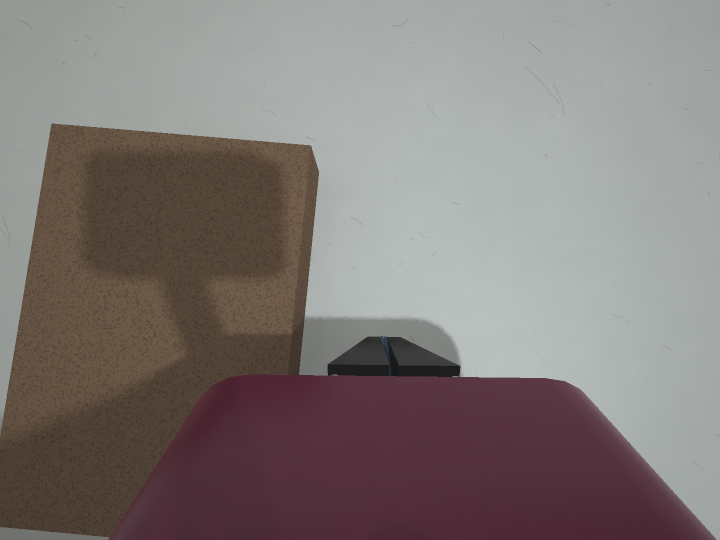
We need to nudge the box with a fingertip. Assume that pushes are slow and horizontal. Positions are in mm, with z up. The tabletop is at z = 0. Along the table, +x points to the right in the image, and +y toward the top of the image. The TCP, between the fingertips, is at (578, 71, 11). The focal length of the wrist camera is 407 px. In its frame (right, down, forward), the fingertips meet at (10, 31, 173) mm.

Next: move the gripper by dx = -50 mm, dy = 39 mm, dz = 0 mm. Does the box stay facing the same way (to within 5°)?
No

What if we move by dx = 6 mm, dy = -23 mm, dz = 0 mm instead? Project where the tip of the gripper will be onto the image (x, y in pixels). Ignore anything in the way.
(399, 399)

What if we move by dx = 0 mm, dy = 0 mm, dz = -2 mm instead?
(383, 343)
